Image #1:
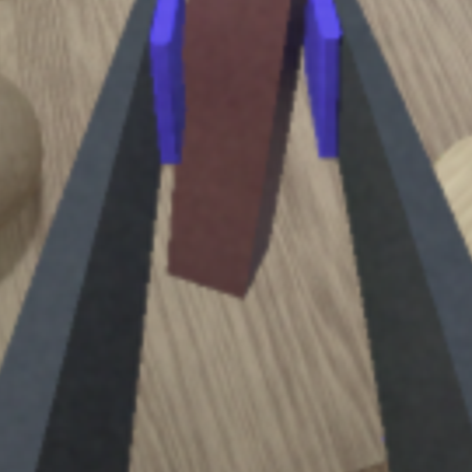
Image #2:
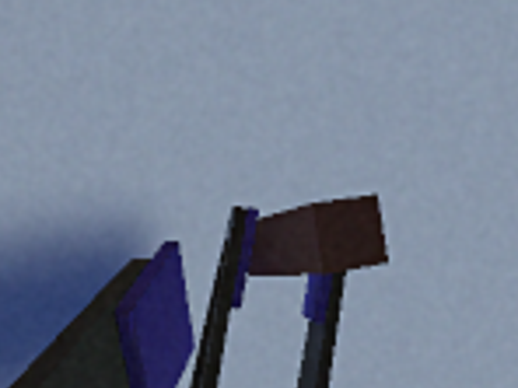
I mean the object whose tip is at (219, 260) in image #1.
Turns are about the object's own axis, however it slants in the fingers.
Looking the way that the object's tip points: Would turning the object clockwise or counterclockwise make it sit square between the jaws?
counterclockwise
